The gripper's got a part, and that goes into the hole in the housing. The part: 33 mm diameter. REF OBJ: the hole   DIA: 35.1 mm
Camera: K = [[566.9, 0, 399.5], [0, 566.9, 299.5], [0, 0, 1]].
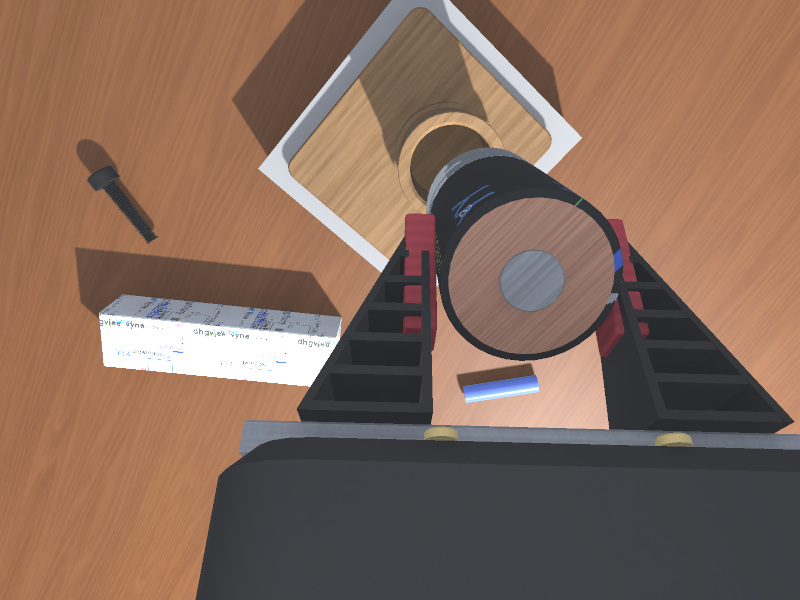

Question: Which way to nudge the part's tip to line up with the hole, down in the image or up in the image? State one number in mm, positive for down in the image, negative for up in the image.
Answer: 1
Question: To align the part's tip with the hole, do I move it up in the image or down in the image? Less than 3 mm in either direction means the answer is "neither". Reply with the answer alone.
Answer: neither
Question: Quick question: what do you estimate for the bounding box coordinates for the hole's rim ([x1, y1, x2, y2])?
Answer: [410, 125, 494, 210]
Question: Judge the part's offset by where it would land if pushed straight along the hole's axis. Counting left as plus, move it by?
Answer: 3 mm
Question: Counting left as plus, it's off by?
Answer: -3 mm
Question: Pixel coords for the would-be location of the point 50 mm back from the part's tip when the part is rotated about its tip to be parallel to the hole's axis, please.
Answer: (519, 261)
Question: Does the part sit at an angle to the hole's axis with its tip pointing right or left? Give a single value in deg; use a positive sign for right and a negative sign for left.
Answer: 0
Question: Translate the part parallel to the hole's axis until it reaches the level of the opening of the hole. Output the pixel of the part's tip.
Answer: (458, 166)
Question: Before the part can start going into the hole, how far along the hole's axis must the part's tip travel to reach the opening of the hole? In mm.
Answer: Hard to tell from nearly end-on: about 71 to 96 mm. A side view would help.
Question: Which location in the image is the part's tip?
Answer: (485, 207)
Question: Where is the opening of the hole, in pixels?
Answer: (452, 169)
